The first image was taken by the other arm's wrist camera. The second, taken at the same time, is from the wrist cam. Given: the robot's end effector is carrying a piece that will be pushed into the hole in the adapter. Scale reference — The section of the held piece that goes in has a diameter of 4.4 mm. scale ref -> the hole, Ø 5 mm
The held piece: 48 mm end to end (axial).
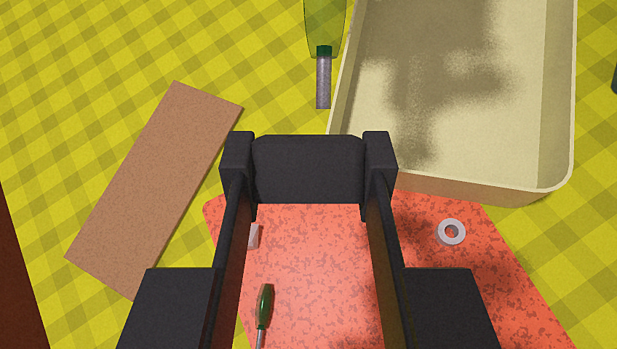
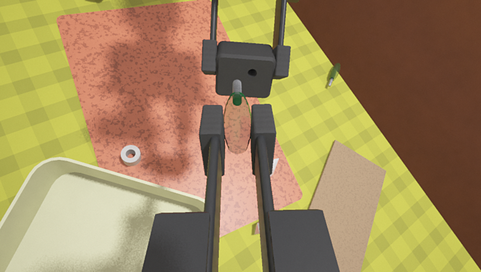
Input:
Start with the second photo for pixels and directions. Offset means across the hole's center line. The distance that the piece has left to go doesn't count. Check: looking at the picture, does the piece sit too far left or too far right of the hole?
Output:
Too far left

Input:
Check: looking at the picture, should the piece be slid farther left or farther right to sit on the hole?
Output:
Farther right

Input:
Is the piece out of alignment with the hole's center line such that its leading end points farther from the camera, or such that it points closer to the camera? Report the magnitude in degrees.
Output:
farther, 1°

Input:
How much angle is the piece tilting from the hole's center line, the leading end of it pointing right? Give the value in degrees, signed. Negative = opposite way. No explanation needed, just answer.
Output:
0
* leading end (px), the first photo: (323, 109)
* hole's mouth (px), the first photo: (295, 136)
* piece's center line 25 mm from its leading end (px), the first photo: (324, 17)
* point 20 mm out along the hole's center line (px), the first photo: (295, 65)
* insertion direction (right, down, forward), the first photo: [0.00, 0.99, 0.16]
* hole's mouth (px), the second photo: (252, 73)
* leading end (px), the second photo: (236, 83)
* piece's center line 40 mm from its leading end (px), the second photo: (237, 133)
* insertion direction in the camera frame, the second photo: [-0.02, -0.66, 0.75]
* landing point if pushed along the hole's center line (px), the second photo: (236, 75)
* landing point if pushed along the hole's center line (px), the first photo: (323, 136)
